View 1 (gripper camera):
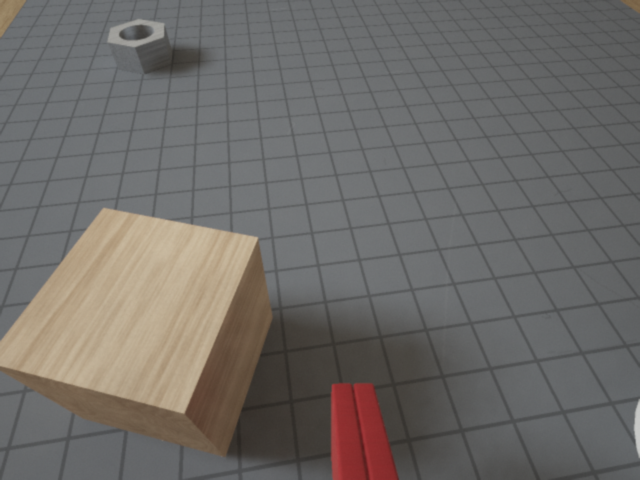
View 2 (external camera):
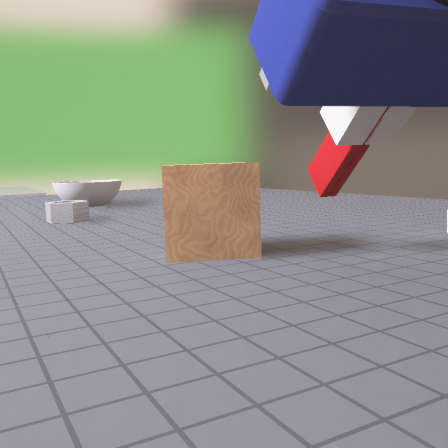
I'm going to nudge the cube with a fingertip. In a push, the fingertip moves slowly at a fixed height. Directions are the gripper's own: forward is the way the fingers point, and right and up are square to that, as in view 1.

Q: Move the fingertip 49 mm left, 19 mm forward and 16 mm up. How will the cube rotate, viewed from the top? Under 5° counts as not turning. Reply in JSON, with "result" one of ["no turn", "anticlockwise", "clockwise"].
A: {"result": "no turn"}

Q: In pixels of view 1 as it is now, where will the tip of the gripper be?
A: (188, 333)

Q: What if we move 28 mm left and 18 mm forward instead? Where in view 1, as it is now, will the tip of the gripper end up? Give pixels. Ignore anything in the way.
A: (258, 383)
